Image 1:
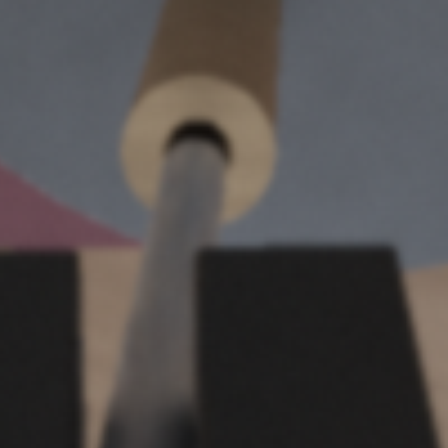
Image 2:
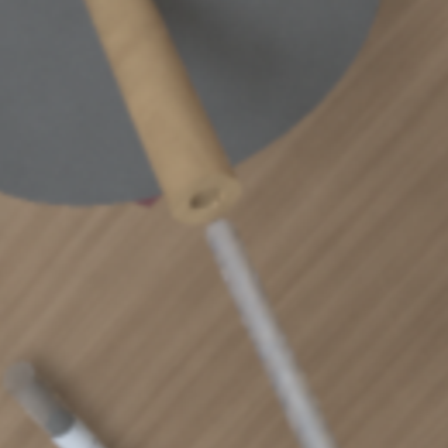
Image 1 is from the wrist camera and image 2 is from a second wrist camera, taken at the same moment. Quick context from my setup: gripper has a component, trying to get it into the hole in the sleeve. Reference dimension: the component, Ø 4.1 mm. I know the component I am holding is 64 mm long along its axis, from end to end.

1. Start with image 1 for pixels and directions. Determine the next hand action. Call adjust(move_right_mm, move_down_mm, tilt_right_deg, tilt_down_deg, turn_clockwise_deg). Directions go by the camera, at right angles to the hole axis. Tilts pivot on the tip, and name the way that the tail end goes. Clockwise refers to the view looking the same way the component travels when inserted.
adjust(0.0, -0.1, 0, 0, 0)
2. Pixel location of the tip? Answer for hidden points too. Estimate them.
(194, 171)
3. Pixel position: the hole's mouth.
(198, 151)
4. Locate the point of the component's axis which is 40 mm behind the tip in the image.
(159, 372)
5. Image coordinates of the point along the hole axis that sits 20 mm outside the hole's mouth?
(183, 232)
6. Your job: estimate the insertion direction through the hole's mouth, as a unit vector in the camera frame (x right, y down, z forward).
[0.06, -0.10, 0.99]
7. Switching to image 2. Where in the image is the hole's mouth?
(206, 199)
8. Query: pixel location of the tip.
(218, 227)
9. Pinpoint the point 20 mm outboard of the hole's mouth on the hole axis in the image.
(260, 318)
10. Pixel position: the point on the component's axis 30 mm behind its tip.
(307, 420)
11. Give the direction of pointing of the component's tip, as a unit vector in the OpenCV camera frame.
[-0.42, -0.80, 0.43]
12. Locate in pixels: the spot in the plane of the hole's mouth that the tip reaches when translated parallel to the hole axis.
(205, 199)
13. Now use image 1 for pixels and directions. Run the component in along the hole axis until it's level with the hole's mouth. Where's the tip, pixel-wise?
(198, 152)
